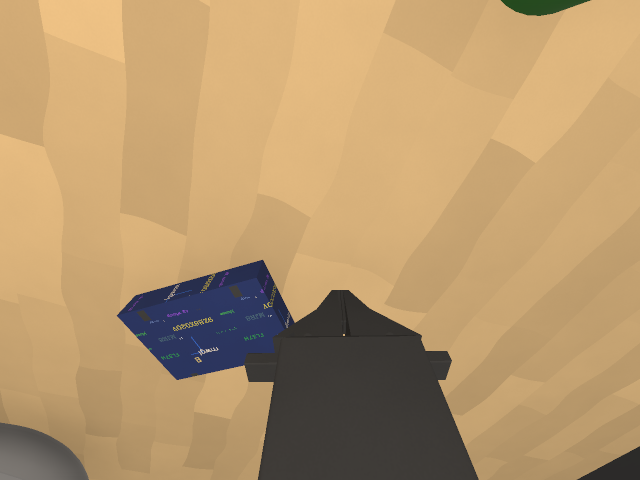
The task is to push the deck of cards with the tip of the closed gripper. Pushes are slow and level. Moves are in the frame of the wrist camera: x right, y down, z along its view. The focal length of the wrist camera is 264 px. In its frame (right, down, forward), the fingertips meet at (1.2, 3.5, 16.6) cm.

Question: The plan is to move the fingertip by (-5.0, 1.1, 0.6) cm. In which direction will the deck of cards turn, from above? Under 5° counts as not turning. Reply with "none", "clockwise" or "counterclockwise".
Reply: none
